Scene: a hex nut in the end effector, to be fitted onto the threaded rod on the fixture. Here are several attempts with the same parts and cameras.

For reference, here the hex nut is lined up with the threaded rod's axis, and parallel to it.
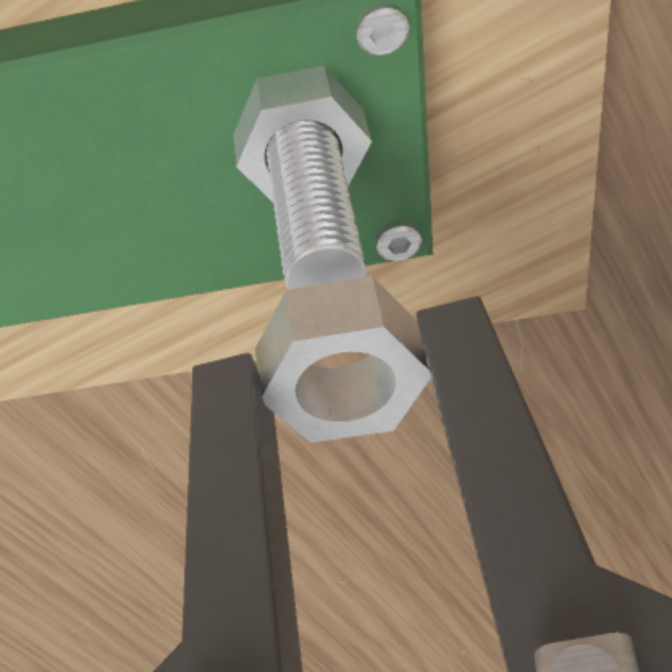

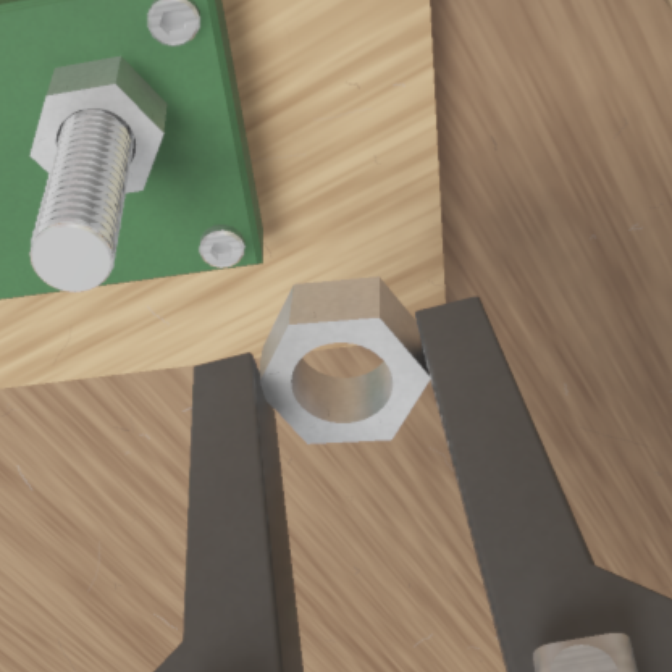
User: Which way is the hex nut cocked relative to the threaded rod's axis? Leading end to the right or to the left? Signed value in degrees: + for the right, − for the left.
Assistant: 6

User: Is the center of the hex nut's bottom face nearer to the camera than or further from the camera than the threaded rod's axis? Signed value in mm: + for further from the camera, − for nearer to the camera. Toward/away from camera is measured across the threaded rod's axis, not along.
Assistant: 5.4

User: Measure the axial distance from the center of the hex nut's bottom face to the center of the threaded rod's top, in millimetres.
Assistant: 5.4

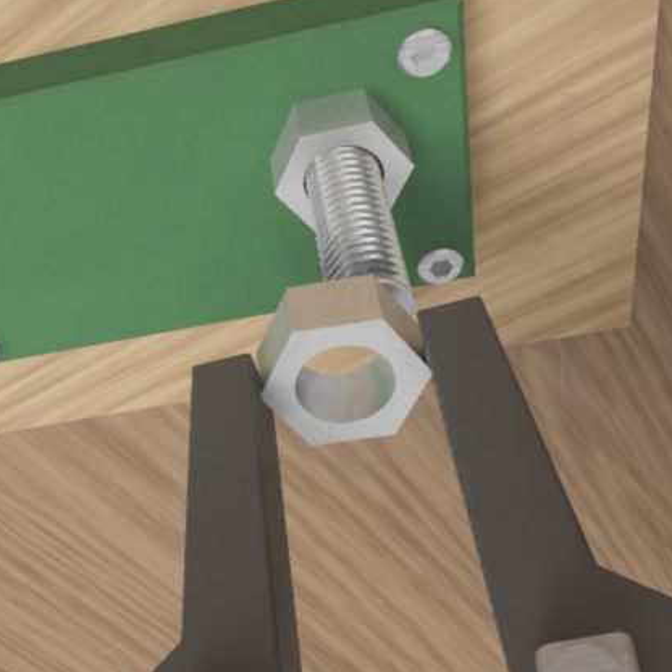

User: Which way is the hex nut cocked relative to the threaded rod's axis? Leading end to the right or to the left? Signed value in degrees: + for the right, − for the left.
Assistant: 0

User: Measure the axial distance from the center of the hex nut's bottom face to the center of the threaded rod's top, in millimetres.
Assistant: 3.8

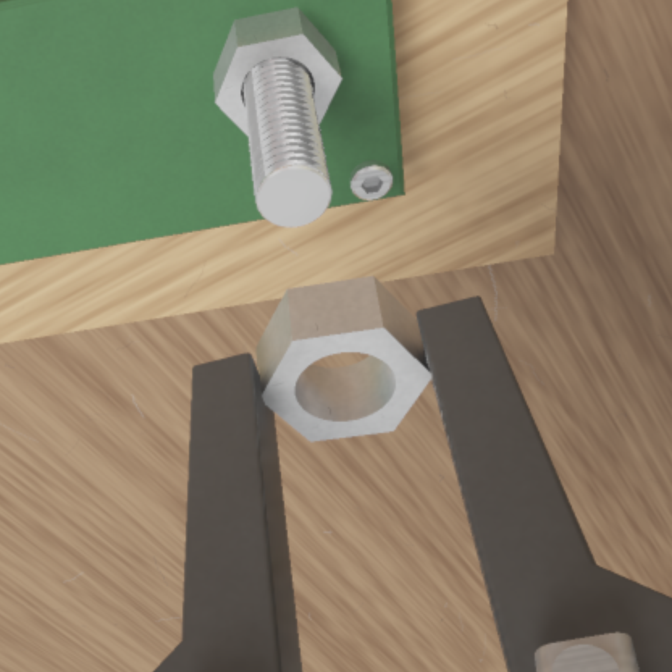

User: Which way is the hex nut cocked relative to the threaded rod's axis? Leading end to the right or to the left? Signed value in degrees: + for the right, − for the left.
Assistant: 1

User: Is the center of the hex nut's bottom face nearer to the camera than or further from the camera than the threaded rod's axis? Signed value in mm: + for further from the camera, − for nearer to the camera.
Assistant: 2.0

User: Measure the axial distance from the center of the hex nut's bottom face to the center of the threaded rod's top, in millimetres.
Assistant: 23.9
